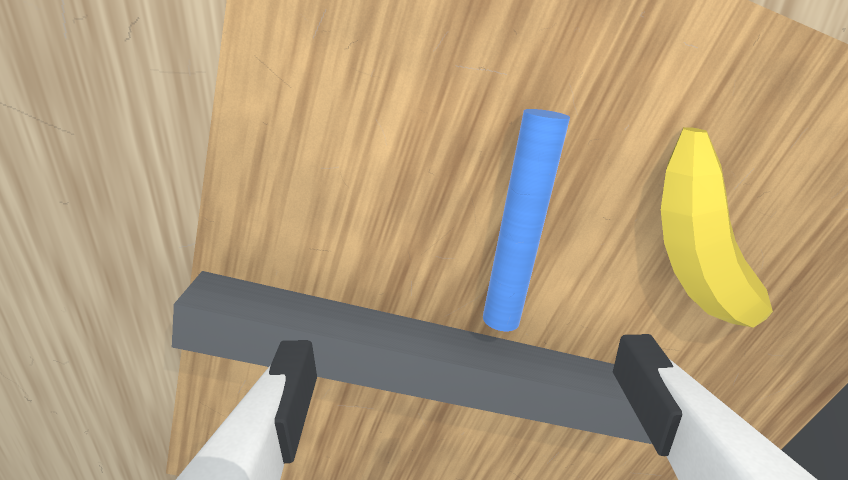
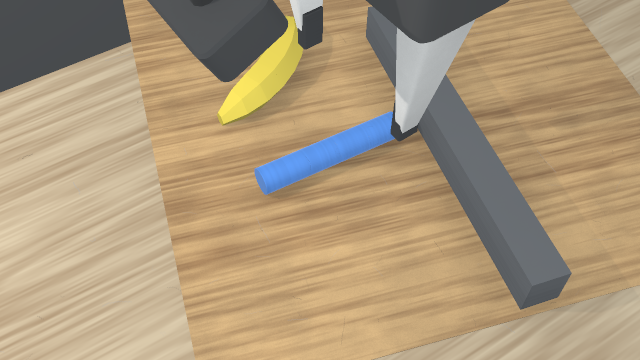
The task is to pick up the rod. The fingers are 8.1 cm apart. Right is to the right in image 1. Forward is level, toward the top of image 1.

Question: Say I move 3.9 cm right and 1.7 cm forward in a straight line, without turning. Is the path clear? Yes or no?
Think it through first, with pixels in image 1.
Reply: Path of the gripper's tip: (465, 356) to (622, 302)
Height above the table: 12.1 cm to 12.1 cm
Nothing is in the way.
Answer: Yes
